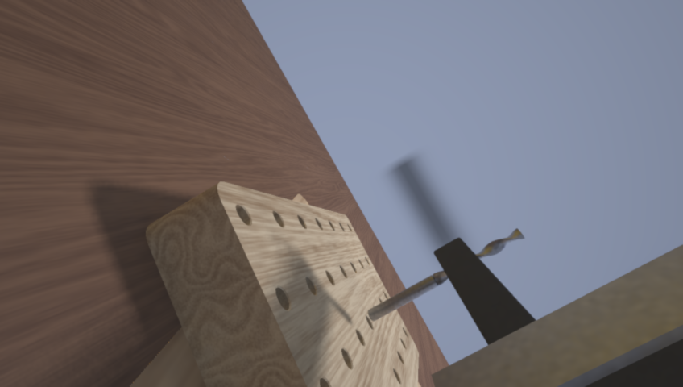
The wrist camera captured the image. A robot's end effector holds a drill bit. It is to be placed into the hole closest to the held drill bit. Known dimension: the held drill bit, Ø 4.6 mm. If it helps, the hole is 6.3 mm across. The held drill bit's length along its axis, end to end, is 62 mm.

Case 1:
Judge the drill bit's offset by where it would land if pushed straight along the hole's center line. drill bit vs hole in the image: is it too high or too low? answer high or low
high

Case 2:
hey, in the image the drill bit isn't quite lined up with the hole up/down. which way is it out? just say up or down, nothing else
up
